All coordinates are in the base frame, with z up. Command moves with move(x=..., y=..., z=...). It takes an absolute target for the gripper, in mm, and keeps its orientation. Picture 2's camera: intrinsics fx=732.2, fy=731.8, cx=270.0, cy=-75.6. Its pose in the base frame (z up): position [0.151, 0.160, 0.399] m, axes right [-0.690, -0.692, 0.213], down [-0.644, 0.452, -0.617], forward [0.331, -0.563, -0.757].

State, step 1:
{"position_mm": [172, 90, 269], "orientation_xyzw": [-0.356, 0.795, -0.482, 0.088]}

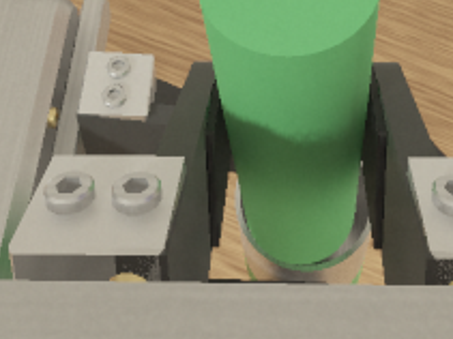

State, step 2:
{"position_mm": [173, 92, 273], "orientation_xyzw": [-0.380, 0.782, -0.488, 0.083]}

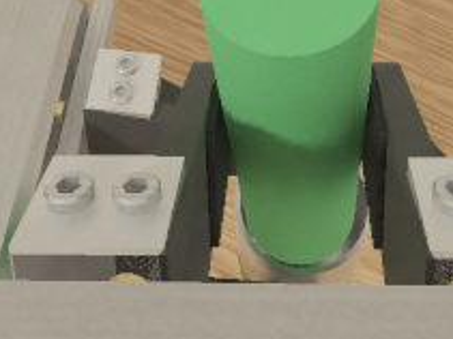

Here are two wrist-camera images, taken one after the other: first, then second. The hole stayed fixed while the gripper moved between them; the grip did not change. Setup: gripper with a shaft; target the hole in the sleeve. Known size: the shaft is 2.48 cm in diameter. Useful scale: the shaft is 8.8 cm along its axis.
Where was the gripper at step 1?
[172, 90, 269]
